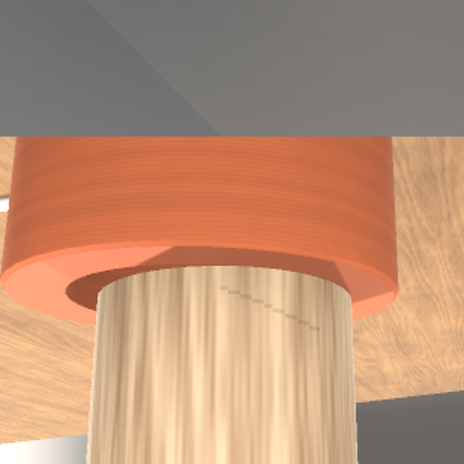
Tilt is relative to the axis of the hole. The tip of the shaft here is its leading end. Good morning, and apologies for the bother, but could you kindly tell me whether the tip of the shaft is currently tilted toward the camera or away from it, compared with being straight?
Away
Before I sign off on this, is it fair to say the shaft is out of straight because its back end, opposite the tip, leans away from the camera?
No
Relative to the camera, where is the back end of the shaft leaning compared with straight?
Toward the camera
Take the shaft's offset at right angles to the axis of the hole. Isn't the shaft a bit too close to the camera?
Yes
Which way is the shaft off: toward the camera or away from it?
Toward the camera, 1 mm.
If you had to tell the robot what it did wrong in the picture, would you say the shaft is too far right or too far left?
I'd say it's too far right.
